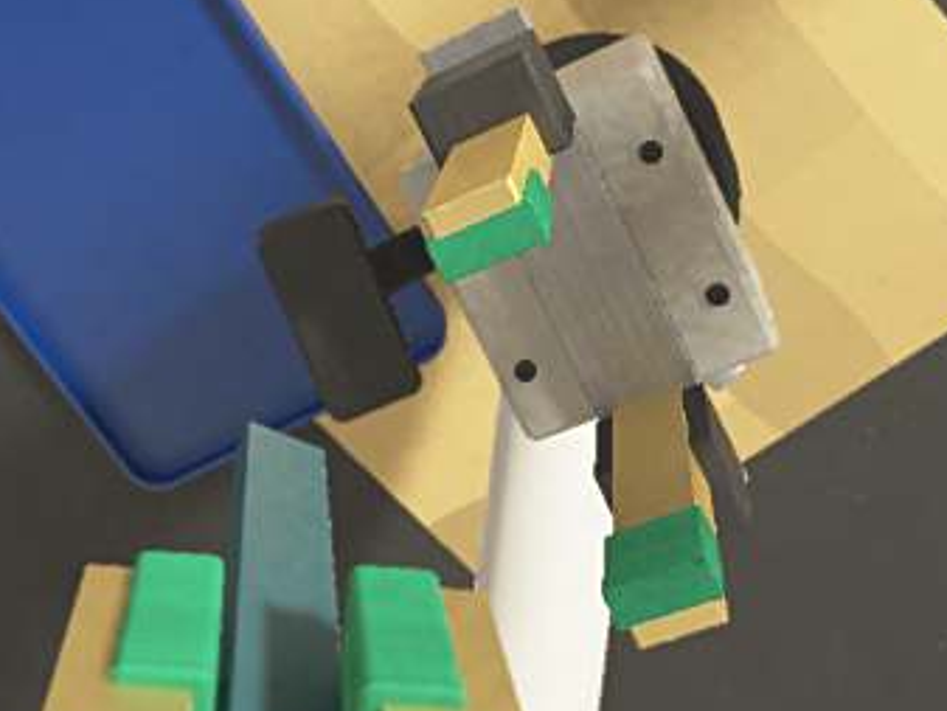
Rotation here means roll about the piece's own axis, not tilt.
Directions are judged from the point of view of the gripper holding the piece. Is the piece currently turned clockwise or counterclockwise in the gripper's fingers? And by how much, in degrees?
18° clockwise
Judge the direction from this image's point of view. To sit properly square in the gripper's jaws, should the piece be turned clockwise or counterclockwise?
Counterclockwise
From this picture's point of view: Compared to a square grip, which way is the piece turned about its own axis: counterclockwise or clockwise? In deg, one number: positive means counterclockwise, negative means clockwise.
-18
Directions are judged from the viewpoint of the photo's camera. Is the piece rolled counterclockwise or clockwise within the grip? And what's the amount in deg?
18° clockwise
